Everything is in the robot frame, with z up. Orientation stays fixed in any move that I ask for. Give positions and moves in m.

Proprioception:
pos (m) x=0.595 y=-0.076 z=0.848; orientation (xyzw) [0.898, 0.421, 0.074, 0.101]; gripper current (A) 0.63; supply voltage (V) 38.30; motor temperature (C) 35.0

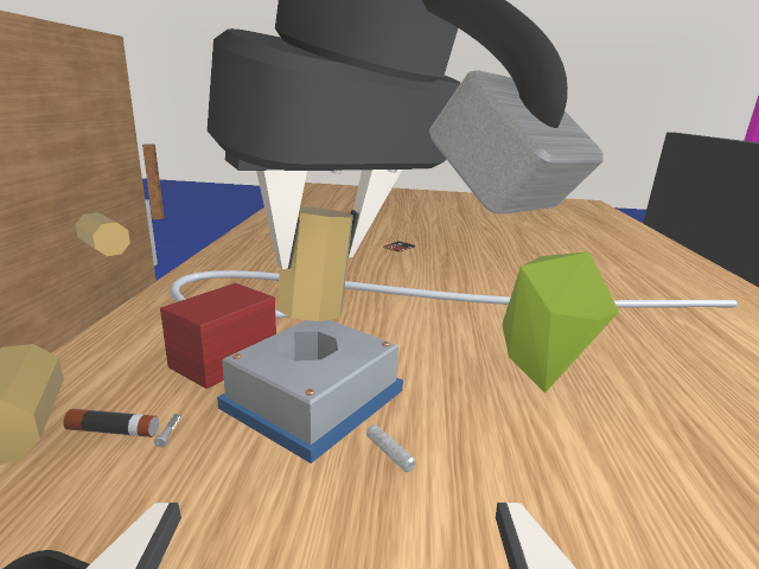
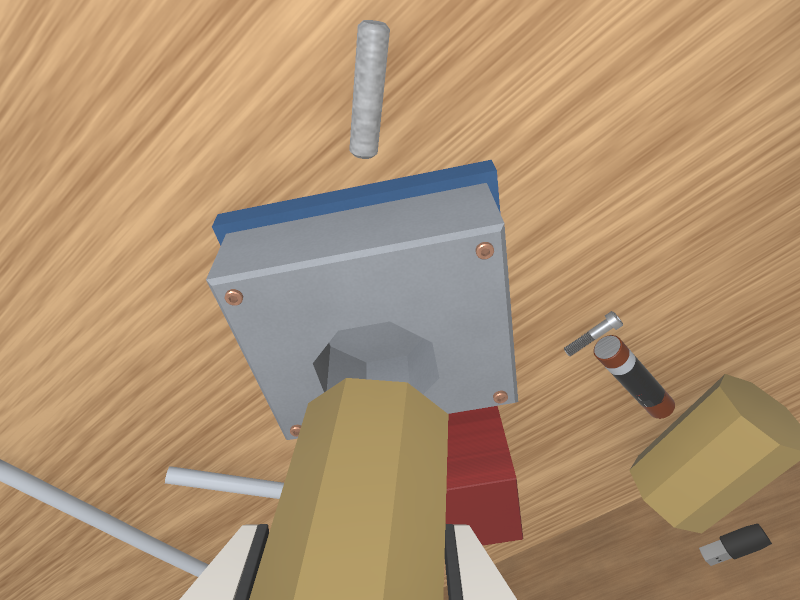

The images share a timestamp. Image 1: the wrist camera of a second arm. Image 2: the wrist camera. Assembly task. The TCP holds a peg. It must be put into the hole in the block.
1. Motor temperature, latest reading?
35.0 C
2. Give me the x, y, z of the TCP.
x=0.595 y=-0.076 z=0.848
